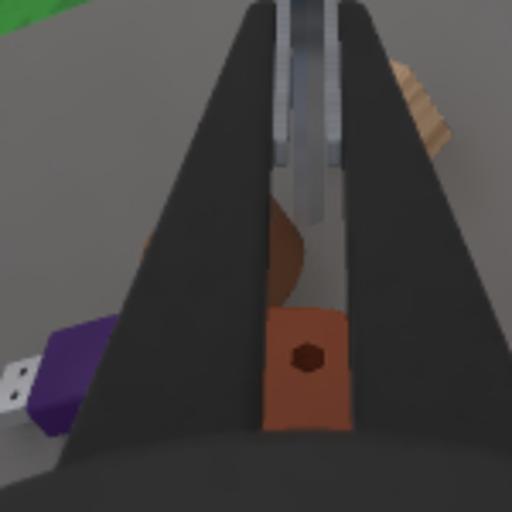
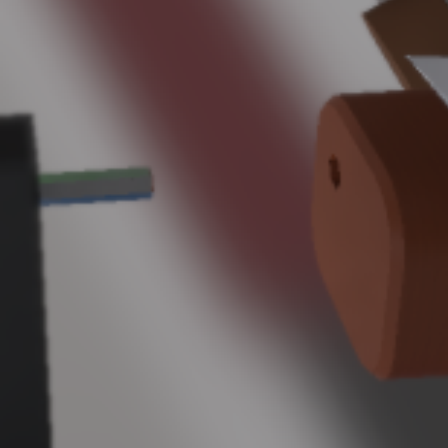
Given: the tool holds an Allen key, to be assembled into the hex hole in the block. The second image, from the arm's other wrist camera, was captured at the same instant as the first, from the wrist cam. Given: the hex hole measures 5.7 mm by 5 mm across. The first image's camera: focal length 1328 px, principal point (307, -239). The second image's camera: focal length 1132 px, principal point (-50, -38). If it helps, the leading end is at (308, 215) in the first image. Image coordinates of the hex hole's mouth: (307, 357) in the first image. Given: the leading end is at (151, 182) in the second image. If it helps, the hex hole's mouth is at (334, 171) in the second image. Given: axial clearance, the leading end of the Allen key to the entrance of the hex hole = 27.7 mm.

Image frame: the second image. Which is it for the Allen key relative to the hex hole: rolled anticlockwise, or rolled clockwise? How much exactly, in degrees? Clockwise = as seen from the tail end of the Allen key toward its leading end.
Unclear from this view: probably between 14° clockwise and 13° anticlockwise. I'd look again from closer, or from another side.
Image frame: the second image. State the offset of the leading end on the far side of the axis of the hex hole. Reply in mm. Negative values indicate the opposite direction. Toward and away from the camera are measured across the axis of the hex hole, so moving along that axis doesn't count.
0
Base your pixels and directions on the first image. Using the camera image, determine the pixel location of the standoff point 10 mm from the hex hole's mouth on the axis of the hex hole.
(307, 308)
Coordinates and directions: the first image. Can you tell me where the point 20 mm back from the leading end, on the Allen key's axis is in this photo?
(307, 100)
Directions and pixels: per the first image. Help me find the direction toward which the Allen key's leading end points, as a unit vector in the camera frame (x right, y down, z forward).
[0.01, 0.91, 0.41]
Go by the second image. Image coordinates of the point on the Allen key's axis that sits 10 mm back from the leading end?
(85, 187)
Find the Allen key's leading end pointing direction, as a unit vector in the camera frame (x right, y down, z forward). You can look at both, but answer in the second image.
[1.00, -0.07, -0.03]
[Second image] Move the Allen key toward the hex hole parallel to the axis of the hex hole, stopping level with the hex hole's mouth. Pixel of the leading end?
(335, 171)
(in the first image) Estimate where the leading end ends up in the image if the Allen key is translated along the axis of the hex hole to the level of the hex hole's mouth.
(308, 359)
